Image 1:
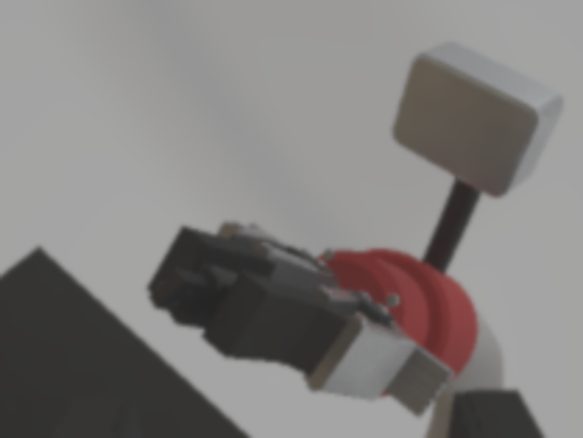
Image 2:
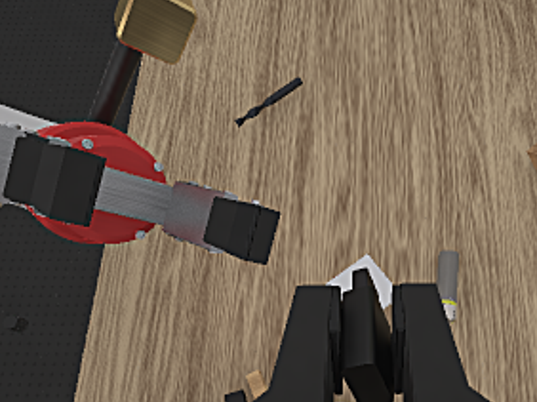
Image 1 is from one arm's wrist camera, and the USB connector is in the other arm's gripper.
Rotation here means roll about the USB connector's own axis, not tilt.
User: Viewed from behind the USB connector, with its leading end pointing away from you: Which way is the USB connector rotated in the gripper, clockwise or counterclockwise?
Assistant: counterclockwise
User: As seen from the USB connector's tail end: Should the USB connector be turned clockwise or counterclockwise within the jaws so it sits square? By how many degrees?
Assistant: clockwise, 17°
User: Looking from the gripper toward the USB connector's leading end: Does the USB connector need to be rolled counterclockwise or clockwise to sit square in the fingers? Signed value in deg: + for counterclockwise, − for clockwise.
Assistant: -17
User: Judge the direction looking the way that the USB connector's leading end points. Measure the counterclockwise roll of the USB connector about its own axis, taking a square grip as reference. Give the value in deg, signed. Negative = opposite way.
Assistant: 17
